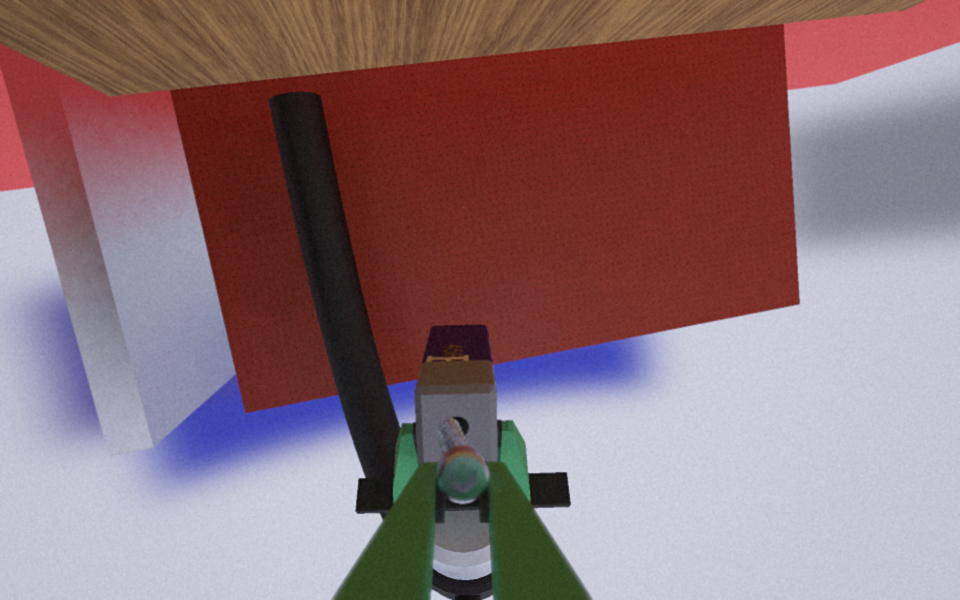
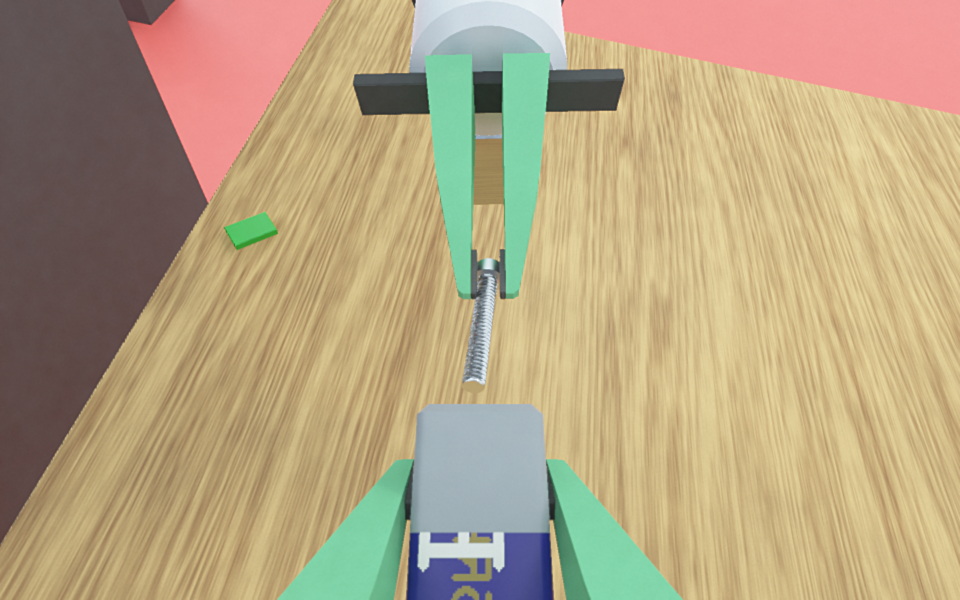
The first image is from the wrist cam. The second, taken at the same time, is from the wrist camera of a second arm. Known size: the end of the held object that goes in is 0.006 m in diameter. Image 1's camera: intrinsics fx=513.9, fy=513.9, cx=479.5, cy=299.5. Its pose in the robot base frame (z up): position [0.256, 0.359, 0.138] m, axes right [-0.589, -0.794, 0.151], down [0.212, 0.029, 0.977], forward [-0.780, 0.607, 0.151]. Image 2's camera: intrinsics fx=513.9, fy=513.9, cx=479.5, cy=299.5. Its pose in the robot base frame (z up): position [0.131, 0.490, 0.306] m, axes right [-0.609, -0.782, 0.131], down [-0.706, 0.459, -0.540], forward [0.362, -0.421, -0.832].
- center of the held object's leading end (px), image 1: [448, 428]
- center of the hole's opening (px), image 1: [457, 427]
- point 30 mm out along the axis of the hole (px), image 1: [455, 487]
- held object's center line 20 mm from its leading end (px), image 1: [454, 447]
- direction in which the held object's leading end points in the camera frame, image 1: [-0.13, 0.04, 0.99]
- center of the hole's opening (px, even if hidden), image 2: [481, 430]
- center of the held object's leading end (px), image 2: [473, 387]
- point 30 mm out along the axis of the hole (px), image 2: [481, 311]
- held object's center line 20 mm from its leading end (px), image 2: [481, 325]
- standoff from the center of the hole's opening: 12.2 mm
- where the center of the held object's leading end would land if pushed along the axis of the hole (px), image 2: [472, 437]
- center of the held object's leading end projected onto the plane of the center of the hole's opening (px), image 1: [449, 408]

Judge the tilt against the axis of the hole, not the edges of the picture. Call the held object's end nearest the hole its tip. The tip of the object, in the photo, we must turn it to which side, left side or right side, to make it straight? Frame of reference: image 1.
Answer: right

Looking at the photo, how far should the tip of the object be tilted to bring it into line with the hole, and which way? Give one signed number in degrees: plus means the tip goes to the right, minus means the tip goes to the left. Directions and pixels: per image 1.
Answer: 5°

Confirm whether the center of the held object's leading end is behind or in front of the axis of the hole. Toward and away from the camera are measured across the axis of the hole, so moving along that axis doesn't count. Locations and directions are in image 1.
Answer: in front

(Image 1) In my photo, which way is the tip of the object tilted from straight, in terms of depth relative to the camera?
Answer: Away from the camera

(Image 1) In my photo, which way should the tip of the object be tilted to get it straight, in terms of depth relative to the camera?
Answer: Toward the camera

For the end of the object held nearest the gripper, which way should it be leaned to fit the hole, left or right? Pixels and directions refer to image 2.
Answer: left

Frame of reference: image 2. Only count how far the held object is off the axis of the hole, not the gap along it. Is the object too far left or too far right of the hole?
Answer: left

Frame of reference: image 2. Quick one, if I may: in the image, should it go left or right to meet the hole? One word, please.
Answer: right
